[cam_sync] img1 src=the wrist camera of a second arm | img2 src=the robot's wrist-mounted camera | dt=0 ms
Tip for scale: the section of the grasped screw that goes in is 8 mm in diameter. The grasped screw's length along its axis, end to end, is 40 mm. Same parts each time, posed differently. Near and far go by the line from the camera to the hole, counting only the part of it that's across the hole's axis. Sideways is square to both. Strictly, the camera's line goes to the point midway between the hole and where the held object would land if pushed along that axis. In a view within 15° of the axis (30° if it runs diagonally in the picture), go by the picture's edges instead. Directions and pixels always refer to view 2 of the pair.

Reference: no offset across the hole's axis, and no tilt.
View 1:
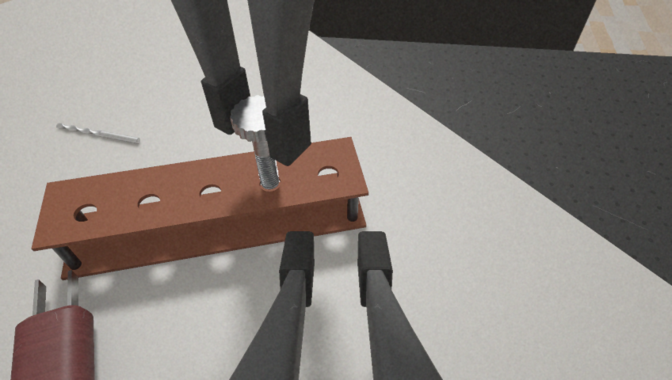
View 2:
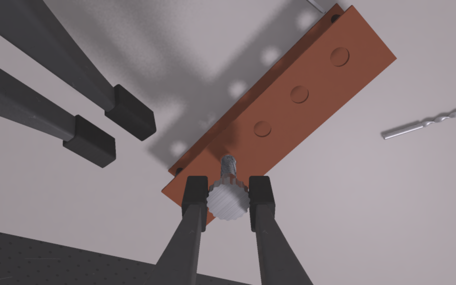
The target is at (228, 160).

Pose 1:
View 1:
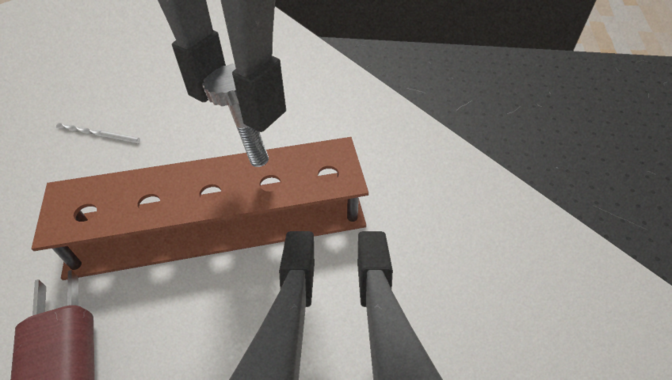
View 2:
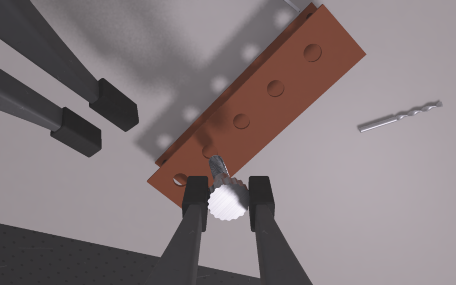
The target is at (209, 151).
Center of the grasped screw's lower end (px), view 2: (215, 161)

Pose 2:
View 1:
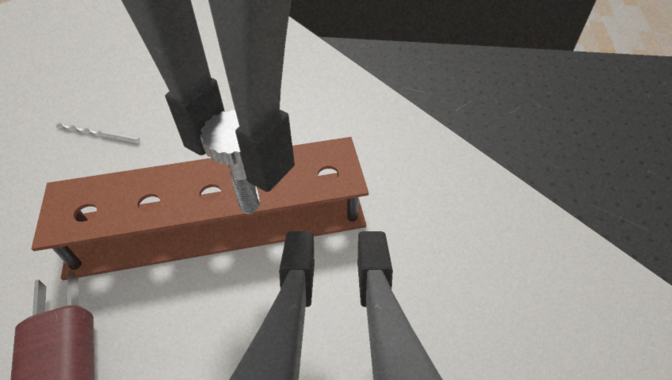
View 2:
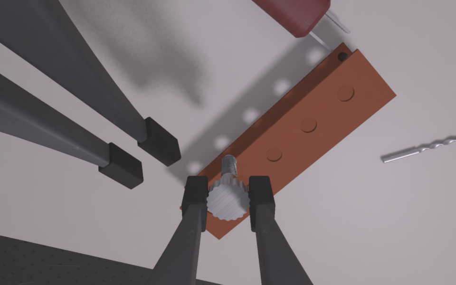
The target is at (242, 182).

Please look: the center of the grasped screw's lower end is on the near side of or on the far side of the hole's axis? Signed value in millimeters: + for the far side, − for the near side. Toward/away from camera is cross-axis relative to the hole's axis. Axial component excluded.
-20.2
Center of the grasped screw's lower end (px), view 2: (229, 161)

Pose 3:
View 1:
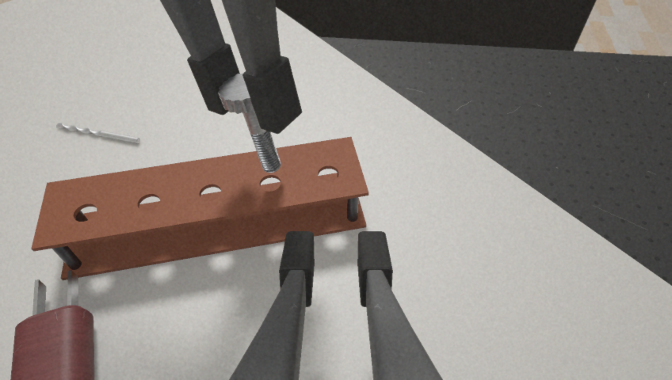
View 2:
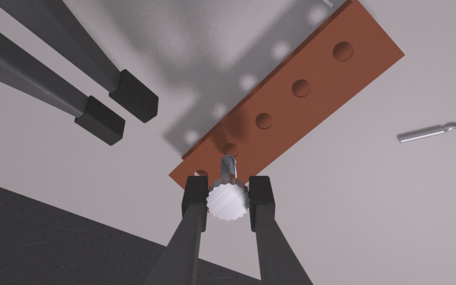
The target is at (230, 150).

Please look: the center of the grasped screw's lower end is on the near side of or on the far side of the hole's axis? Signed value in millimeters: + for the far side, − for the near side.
2.6
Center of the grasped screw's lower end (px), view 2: (228, 161)
